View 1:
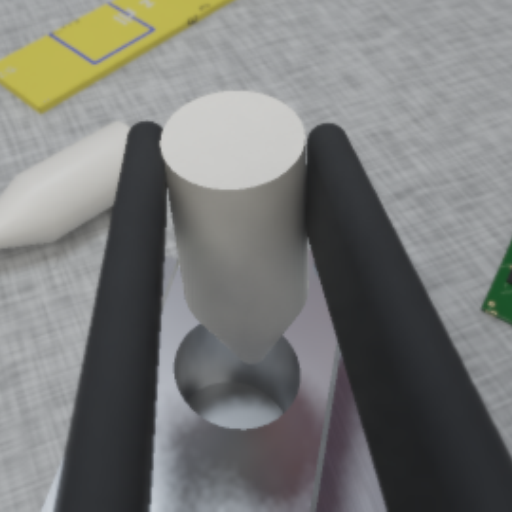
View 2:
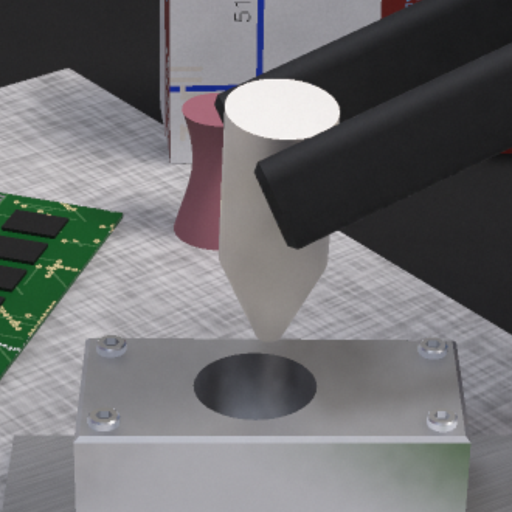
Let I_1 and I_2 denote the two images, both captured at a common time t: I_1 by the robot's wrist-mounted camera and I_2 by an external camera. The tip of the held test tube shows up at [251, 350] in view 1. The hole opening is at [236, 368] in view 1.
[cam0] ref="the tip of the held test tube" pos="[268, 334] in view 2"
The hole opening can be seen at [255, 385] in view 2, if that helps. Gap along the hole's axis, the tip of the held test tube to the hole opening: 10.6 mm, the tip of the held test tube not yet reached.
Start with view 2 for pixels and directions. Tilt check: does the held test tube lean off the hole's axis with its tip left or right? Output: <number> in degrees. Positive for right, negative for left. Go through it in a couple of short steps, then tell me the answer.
Tip at [268, 334]
50 mm back along its center line: [281, 126]
If it were straight, that would be at [273, 113]
The difference has a component of 8.1 px right
At about 5.29 px/mm, that's 8.1 / 5.29 = 1.5 mm
Its tail end leans asin(1.5 / 50) = 2° that way, so its tip points left
Answer: -2

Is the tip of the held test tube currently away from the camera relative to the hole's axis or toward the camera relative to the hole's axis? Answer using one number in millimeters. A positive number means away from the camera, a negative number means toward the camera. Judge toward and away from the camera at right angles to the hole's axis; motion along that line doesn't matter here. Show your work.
View 2: tip at [268, 334], hole at [255, 385]
View 1: tip at [251, 350], hole at [236, 368]
Let g be the gap along the axis, d the offset away from view 2's camera, and s the offset to the right in view 2
s ≈ 2.4 mm
In view 2 it looks 10.5 mm out along the axis: 0.84 g + 0.55 d = 10.5
In view 1 it looks 2.5 mm across the axis (right is positive): 0.98 d - 0.18 s = 2.5
Solving: g = 10.5 mm, d = 3.0 mm
Answer: +3.0

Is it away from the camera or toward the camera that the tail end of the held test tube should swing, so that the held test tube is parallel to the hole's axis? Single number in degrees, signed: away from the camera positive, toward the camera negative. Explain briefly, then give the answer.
If it were straight, the held test tube would be seen about 58° from end-on
It's seen about 52° from end-on
Its tail end leans 58 - 52 = 6° toward the camera, so its tip points away from the camera
Answer: +6

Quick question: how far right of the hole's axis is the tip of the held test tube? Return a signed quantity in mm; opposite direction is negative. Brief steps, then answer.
Tip at [268, 334], hole at [255, 385]
Gap along the axis ≈ 10.6 mm
Pushed straight in, it lands at [267, 378]
Its miss has a component of 12.1 px right
Scale that way ≈ 4.94 px/mm
Offset = 12.1 / 4.94 = 2.4 mm
Answer: +2.4
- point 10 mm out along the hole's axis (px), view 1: [239, 338]
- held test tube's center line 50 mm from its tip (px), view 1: [233, 156]
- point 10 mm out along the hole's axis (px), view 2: [256, 344]
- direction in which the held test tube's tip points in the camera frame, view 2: [-0.14, 0.81, 0.58]
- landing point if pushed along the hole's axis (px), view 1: [248, 383]
